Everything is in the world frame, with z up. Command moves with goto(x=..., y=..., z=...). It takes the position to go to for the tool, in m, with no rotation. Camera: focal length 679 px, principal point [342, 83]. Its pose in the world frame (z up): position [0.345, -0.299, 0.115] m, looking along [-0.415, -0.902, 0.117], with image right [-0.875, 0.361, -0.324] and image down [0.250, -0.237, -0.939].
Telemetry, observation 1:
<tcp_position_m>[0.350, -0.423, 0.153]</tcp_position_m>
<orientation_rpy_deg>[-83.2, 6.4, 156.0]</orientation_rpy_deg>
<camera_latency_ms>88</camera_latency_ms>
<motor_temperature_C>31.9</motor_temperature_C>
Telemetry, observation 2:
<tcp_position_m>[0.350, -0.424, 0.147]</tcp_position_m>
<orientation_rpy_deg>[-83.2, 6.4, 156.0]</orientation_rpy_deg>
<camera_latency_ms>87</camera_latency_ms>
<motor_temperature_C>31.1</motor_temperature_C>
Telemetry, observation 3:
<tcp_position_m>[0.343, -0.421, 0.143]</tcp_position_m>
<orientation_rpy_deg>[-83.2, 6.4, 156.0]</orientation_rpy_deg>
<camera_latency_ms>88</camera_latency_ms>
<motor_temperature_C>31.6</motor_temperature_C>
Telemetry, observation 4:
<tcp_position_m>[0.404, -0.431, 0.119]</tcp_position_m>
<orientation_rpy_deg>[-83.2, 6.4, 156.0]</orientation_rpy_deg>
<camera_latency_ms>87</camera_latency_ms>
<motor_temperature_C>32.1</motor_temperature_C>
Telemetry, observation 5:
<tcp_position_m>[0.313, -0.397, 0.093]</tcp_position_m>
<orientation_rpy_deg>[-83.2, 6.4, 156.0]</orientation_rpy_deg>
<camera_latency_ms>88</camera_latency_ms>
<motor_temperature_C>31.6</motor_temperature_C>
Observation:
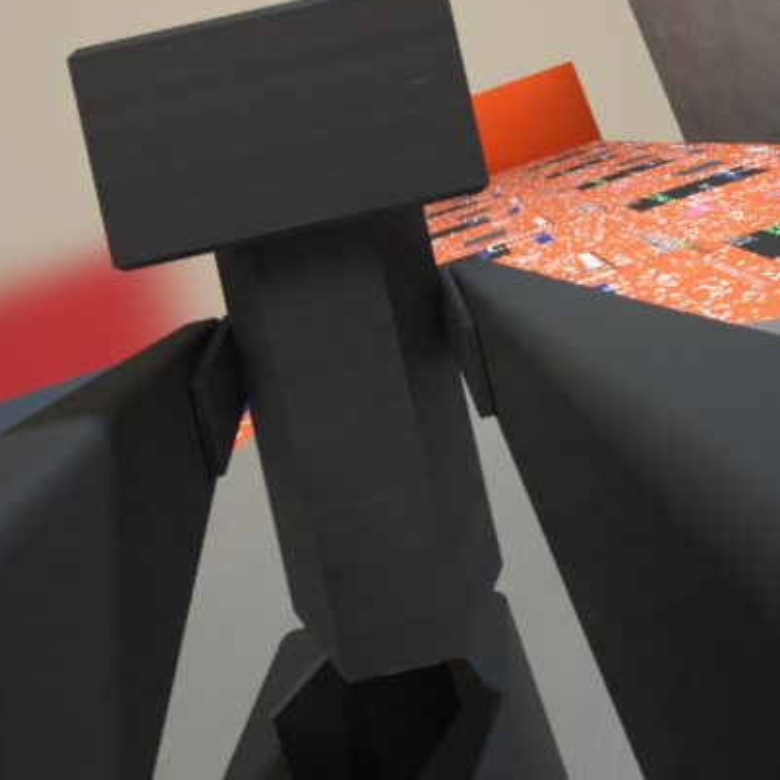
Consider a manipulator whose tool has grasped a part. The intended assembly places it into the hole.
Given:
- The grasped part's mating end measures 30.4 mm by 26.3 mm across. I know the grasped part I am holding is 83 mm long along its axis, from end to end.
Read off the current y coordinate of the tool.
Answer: -0.397
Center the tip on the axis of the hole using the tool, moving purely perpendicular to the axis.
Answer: goto(x=0.320, y=-0.403, z=0.093)
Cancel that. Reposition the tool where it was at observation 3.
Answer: goto(x=0.343, y=-0.421, z=0.143)
